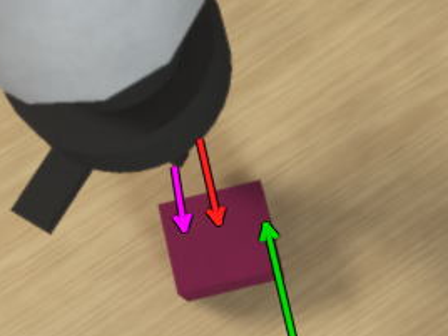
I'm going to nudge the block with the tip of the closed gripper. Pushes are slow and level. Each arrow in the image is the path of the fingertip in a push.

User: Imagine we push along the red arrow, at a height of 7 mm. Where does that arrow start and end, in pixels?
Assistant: From [199, 140] to [218, 223]

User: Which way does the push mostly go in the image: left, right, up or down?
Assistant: down

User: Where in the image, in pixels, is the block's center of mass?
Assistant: [223, 242]

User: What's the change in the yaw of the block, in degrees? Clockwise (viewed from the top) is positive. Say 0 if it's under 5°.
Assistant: 0
